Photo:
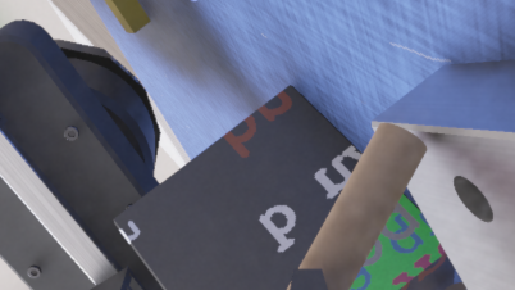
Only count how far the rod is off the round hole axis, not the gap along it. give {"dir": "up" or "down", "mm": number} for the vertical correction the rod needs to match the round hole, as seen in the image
{"dir": "down", "mm": 13.9}

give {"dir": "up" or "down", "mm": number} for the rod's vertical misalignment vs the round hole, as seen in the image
{"dir": "up", "mm": 13.9}

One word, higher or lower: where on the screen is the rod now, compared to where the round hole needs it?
higher

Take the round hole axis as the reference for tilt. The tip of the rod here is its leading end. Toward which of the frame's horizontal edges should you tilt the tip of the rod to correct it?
Toward the bottom edge

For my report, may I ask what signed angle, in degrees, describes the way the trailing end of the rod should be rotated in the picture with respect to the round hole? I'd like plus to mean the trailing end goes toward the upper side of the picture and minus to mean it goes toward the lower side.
+23°

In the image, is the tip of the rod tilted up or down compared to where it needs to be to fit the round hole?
up

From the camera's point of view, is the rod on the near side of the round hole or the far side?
The near side.
